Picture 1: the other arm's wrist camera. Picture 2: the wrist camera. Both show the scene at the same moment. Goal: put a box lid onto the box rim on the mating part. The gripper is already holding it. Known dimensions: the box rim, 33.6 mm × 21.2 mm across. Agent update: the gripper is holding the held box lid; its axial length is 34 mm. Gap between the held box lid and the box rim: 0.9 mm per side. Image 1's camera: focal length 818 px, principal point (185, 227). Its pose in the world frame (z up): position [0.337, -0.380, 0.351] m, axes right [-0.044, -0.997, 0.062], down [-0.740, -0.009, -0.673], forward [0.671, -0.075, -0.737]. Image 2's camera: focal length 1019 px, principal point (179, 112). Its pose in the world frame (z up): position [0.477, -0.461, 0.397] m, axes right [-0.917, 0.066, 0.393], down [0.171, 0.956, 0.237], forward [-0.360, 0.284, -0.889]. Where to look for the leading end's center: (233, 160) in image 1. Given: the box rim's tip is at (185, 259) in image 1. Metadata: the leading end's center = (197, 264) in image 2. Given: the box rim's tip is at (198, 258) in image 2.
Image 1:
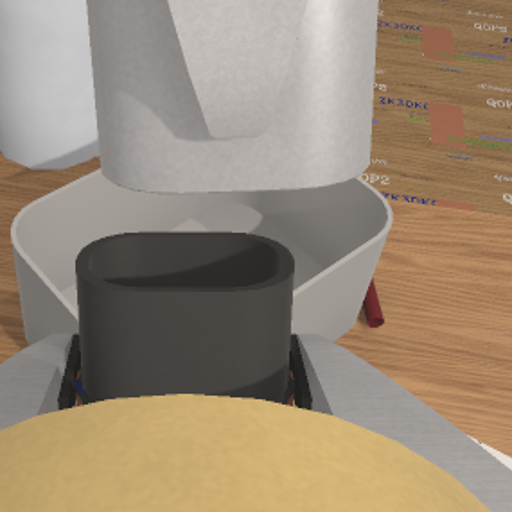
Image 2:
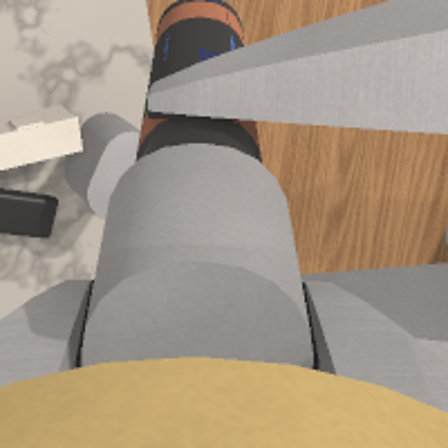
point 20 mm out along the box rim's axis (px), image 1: (185, 134)
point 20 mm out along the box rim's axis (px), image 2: (197, 321)
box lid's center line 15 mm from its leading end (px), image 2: (197, 320)
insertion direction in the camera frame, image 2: [0.02, -0.32, 0.95]
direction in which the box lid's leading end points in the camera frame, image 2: [0.02, -0.36, 0.93]
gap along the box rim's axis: 16.0 mm
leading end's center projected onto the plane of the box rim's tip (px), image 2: (198, 218)
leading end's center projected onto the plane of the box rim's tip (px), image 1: (231, 259)
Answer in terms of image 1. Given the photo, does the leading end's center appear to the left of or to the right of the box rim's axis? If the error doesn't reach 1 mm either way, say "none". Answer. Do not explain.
right
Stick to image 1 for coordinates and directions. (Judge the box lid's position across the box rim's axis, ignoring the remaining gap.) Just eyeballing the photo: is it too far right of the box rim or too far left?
It's too far right.
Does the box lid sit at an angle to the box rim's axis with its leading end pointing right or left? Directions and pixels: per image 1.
right
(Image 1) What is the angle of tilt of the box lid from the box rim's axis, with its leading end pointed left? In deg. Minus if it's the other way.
-2
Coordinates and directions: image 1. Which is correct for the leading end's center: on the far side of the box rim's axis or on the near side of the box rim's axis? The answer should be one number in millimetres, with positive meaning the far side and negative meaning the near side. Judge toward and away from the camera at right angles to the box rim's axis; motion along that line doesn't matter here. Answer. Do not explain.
0.3
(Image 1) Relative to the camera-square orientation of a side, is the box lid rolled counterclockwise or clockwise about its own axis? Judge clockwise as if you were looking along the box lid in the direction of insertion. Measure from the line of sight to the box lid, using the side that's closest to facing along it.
counterclockwise
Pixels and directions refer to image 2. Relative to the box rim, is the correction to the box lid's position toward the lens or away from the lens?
Away from the lens
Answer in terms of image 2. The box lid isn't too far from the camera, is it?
No, it isn't.
